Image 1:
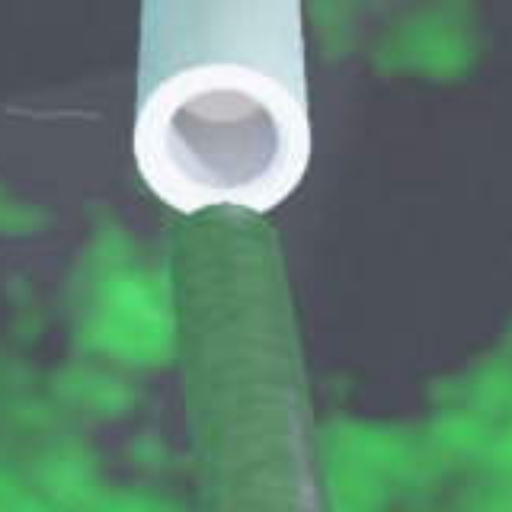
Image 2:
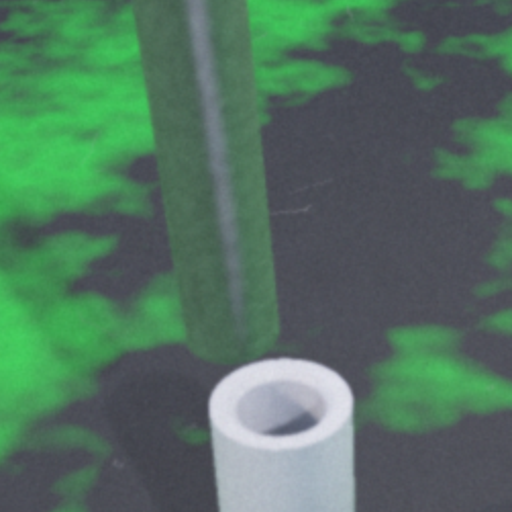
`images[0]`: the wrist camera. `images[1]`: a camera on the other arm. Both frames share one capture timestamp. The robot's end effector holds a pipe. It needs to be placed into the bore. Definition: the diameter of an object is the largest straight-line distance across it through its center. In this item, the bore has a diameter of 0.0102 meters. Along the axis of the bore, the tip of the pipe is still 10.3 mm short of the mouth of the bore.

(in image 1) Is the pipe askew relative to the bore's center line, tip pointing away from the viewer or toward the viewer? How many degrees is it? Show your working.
Tip at [223, 249]
30 mm back along its center line: [259, 471]
If it were straight, that would be at [225, 460]
The difference has a component of 12.4 px away from the viewer
At about 10.26 px/mm, that's 12.4 / 10.26 = 1.2 mm
Its back end leans asin(1.2 / 30) = 2° that way, so its tip points toward the viewer
Final answer: Toward, 2°
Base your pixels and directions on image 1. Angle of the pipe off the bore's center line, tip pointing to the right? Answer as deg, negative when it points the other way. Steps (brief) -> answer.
Tip at [223, 249]
30 mm back along its center line: [259, 471]
If it were straight, that would be at [225, 460]
The difference has a component of 34.0 px to the right
At about 13.08 px/mm, that's 34.0 / 13.08 = 2.6 mm
Its back end leans asin(2.6 / 30) = 5° that way, so its tip points to the left
Final answer: -5
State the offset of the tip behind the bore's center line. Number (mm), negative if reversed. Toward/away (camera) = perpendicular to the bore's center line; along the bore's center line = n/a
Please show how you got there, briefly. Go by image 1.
Image 1: tip at [223, 249], bore at [222, 144]
Image 2: tip at [232, 332], bore at [280, 402]
Let g be the gap along the axis, d the offset away from image 1's camera, and s the offset to the right in image 1
s ≈ 0.0 mm
In image 1 it looks 9.1 mm out along the axis: 0.49 g + 0.87 d = 9.1
In image 2 it looks 7.6 mm out along the axis: 0.78 g - 0.08 d - 0.62 s = 7.6
Solving: g = 10.2 mm, d = 4.7 mm
Final answer: 4.7
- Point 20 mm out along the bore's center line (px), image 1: [223, 264]
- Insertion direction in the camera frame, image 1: [-0.06, -0.64, 0.77]
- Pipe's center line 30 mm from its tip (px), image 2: [199, 79]
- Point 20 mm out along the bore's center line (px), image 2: [271, 247]
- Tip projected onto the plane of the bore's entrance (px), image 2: [238, 408]
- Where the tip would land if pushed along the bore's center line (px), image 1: [222, 189]
